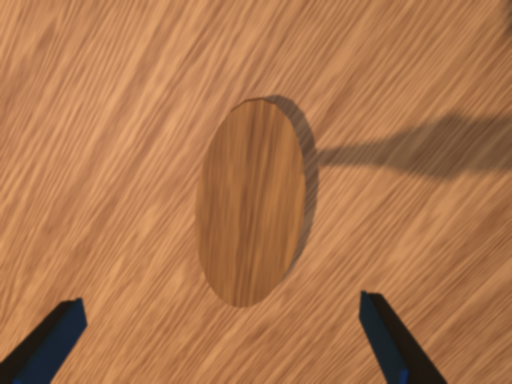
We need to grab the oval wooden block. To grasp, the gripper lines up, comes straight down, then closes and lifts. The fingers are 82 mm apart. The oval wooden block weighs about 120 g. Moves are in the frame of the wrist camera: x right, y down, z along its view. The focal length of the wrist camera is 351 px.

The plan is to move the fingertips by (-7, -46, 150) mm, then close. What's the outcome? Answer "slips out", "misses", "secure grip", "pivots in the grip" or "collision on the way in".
collision on the way in

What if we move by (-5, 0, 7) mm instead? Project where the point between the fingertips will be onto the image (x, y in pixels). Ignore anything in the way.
(208, 300)

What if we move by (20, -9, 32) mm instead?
(281, 256)
